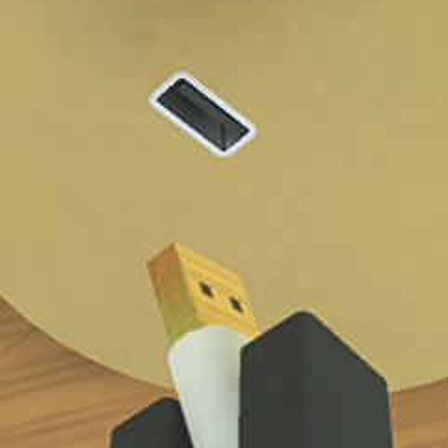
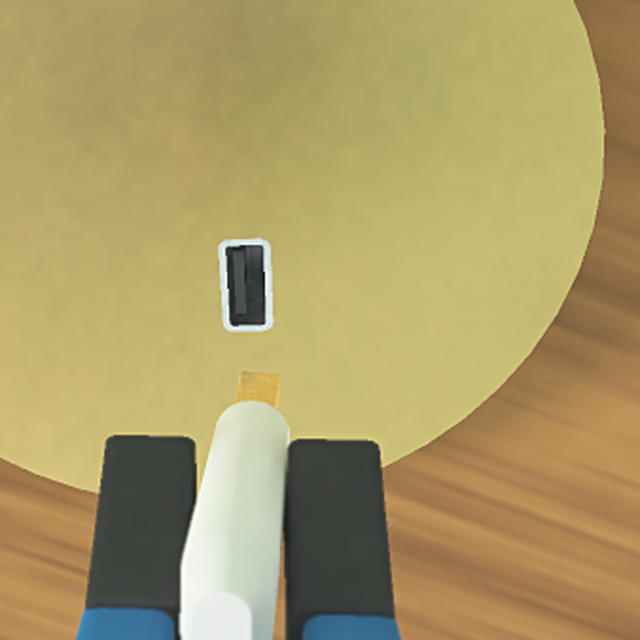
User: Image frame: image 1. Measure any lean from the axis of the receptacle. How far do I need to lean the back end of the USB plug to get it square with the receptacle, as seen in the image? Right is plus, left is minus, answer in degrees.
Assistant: -13°
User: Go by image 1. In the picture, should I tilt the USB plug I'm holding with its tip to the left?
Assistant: No
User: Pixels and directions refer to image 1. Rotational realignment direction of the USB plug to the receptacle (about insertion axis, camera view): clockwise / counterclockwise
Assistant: counterclockwise
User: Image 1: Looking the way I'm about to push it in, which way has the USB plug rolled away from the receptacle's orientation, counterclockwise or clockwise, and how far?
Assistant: Clockwise, 3°.
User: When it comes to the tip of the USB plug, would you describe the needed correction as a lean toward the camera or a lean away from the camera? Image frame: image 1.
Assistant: Away
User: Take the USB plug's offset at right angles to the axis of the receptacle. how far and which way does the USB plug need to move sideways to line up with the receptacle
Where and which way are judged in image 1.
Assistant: 2 mm right
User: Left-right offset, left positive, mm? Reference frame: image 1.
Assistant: 2 mm
